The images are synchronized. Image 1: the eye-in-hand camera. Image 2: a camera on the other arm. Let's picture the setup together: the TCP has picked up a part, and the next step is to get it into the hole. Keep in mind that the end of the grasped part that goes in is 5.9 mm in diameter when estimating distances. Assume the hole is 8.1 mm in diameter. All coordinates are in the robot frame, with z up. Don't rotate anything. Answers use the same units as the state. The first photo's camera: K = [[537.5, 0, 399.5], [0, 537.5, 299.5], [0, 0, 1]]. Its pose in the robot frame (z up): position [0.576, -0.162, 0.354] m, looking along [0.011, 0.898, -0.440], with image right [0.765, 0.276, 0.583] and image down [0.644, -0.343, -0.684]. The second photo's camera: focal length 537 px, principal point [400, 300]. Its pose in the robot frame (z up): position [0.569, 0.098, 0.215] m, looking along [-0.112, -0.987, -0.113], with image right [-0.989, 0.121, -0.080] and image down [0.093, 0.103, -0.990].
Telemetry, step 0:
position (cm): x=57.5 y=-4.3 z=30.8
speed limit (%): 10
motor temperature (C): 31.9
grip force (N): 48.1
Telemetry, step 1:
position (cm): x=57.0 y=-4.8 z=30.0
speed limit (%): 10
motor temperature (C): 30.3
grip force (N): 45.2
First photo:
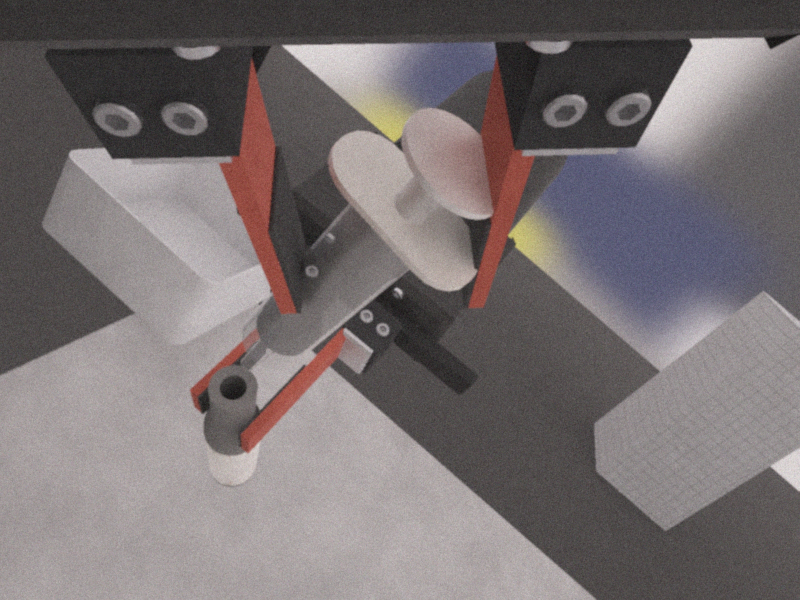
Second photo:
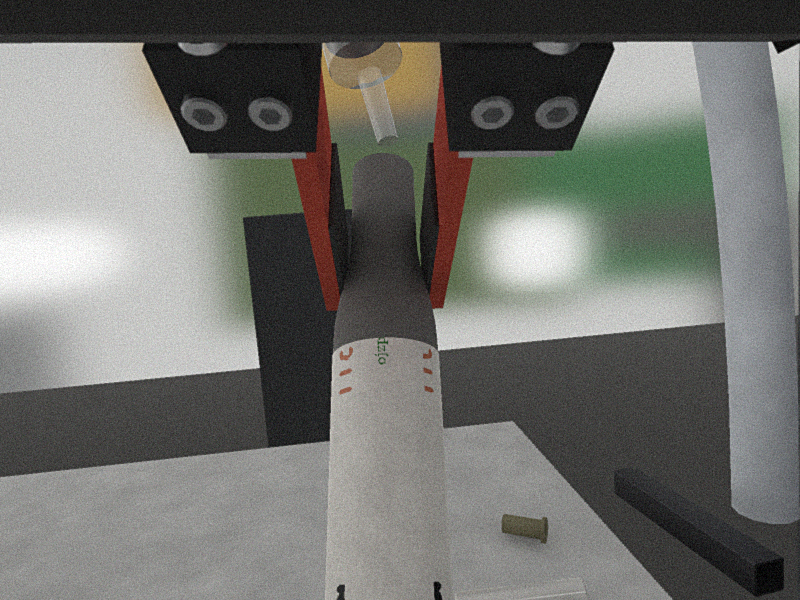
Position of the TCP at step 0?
x=57.5 y=-4.3 z=30.8
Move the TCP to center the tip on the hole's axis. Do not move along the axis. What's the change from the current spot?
x=0.1 y=-0.6 z=-0.4
